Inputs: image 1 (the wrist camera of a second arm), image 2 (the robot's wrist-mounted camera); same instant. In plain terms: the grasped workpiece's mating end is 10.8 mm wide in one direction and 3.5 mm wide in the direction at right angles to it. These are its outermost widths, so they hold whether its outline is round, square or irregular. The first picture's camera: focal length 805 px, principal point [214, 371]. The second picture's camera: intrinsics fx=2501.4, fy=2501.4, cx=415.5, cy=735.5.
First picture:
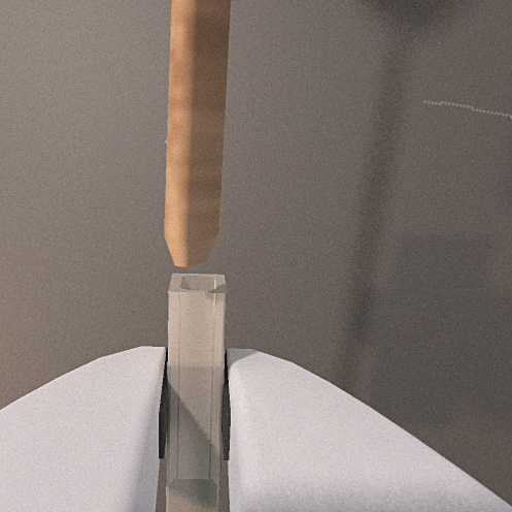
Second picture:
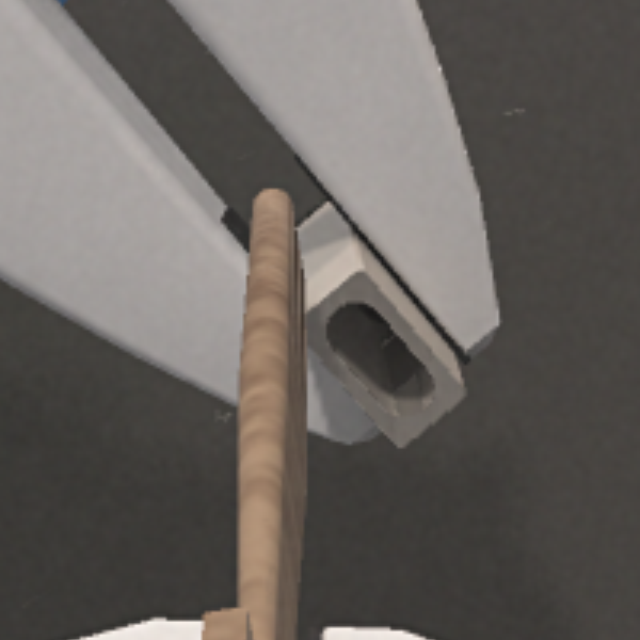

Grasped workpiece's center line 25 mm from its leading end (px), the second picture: [277, 309]
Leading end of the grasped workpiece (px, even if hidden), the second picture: [280, 239]
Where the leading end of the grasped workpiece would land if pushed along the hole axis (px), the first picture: [190, 303]
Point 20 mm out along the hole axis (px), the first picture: [201, 148]
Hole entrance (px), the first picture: [197, 282]
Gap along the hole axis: 5.5 mm

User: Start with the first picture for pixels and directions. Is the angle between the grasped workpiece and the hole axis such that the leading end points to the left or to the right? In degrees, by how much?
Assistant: 1° left

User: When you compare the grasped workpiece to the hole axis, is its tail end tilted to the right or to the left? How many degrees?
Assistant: 1° right

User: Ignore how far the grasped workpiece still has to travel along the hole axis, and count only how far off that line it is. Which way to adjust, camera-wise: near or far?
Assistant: Far.

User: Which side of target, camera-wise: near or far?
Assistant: Near.
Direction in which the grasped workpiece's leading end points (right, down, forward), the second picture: [-0.04, -0.41, 0.91]

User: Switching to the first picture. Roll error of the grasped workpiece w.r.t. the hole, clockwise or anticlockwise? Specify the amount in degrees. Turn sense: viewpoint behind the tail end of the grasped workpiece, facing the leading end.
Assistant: 31° clockwise
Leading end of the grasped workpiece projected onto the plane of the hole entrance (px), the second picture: [279, 225]
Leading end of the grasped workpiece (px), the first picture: [191, 263]

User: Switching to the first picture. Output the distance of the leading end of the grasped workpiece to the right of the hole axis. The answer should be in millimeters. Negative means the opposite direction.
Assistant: -1.0

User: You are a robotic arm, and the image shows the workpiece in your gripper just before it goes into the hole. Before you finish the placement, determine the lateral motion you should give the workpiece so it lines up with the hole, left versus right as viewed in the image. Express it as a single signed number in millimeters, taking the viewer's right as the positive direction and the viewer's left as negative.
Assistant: +1.0 mm
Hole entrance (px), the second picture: [380, 360]
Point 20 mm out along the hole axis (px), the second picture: [393, 422]
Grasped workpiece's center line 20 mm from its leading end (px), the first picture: [197, 106]

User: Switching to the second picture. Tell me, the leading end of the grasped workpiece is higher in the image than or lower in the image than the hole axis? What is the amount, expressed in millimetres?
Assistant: 12.8 mm higher

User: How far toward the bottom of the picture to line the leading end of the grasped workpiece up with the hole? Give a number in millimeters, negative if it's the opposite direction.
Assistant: 12.8

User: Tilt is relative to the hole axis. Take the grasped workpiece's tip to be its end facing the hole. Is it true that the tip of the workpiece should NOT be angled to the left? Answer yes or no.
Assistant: no

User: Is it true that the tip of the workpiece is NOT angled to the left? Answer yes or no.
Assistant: yes
